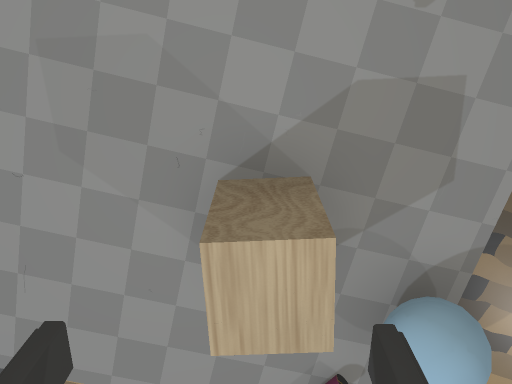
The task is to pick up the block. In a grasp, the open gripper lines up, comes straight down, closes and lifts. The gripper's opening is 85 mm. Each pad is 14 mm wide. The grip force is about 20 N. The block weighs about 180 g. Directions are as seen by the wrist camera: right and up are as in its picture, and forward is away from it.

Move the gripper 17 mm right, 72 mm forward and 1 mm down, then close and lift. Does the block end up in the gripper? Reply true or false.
true

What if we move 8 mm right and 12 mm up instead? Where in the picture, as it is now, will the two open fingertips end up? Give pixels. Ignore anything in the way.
[98, 303] and [397, 306]

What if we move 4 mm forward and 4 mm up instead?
[76, 325] and [365, 328]

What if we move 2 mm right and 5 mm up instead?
[79, 328] and [378, 331]
